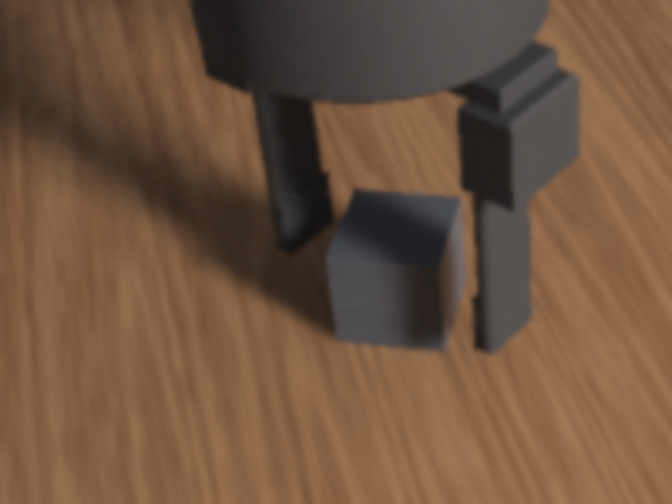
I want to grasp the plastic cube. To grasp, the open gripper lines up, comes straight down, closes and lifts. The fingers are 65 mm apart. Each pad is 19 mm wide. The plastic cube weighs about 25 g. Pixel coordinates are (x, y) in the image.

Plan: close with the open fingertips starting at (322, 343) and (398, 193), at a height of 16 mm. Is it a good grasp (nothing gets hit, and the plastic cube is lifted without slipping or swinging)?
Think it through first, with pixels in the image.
Way in: clear.
The fingers overlap it by 15 mm from their tips.
Width at the pads: 30 mm
Once gripped, the pads press on it head-on.
Weight: about 25 g
Center of mass: (399, 269), 10 mm horizontally from the middle of where it's gripped
The pads can hold that.
Answer: Yes
